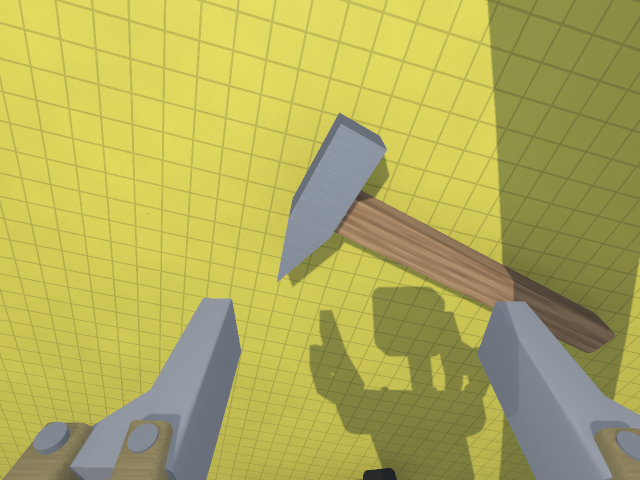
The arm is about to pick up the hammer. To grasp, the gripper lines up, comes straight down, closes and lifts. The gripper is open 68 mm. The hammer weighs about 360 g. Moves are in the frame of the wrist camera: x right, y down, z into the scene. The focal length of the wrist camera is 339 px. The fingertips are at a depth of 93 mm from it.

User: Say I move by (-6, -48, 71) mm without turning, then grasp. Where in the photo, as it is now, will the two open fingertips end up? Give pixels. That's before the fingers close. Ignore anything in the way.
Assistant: (260, 190) and (401, 191)

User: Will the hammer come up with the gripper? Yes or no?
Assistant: Yes

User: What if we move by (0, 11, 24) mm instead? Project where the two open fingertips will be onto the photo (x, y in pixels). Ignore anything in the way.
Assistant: (253, 340) and (451, 343)

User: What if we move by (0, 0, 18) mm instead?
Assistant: (249, 312) and (457, 315)

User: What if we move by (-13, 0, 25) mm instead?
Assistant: (216, 308) and (412, 310)

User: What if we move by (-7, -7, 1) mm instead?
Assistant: (214, 300) and (458, 303)
